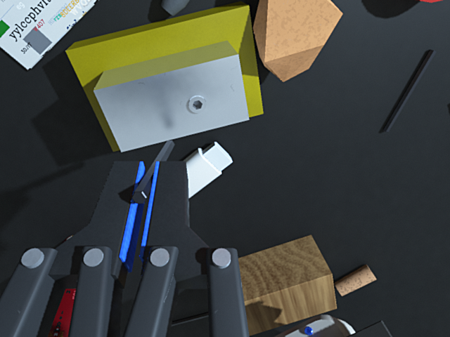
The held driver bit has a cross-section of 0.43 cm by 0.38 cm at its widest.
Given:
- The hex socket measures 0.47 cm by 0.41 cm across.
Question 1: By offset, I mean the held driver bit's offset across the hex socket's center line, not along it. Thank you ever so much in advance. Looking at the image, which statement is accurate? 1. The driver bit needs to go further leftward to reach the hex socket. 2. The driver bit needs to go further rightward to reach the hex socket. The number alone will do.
2

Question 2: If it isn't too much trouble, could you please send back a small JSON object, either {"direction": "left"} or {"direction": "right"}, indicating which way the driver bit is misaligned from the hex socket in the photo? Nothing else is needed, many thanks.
{"direction": "left"}

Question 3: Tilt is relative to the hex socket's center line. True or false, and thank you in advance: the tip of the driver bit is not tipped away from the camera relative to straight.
False

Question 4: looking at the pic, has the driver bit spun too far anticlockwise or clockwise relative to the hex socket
clockwise

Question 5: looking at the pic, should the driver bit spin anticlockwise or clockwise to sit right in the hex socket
anticlockwise

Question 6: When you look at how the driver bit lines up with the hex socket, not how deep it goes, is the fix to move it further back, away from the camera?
No

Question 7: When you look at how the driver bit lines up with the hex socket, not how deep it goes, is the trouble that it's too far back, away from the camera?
Yes

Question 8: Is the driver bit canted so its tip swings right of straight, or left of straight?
Right
